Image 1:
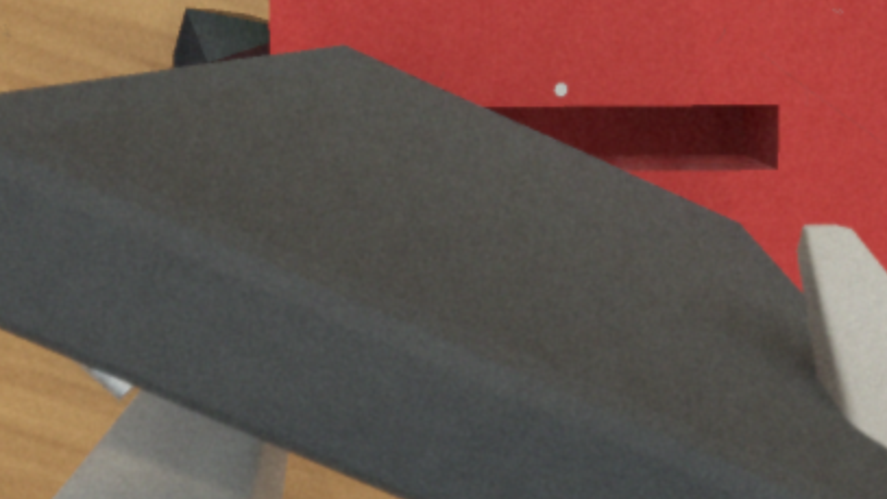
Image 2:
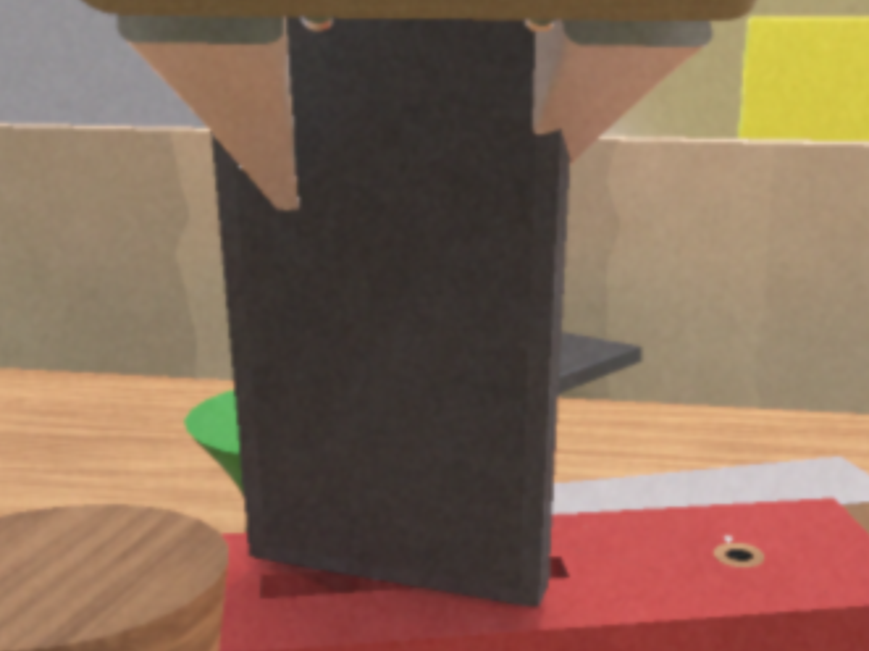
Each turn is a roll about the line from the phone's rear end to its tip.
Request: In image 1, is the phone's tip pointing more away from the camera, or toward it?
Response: Away
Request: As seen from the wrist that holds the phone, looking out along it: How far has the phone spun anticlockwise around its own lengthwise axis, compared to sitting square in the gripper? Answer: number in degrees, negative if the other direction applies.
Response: -25
